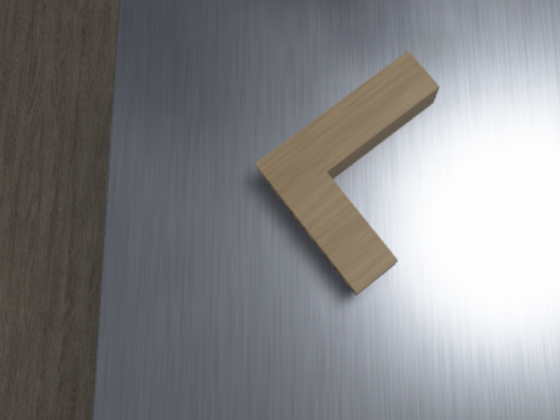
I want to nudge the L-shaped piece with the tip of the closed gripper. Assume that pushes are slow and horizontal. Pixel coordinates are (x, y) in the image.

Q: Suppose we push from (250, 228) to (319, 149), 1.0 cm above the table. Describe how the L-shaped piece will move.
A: It slides, and turns clockwise by about 25° (seen from above).
